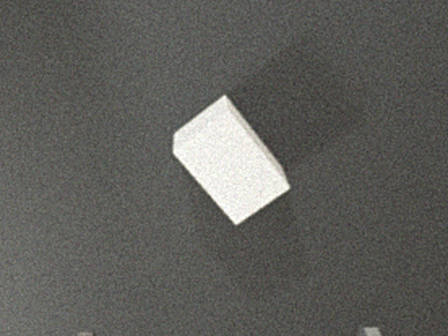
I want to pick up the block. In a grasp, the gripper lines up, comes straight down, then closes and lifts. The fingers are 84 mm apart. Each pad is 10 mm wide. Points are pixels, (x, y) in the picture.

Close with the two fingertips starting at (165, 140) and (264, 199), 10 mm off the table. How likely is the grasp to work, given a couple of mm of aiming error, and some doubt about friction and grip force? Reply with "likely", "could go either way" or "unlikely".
could go either way
